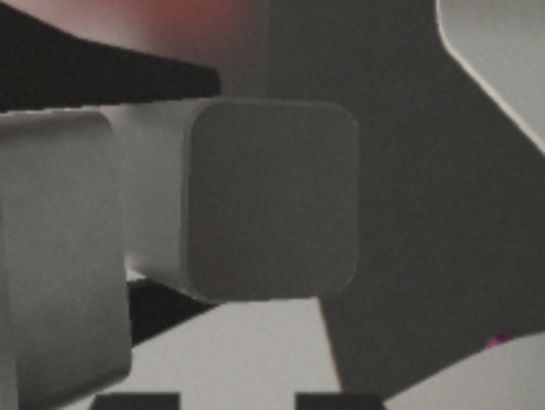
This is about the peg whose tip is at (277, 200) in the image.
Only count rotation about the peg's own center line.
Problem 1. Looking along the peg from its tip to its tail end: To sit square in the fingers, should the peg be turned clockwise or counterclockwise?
counterclockwise
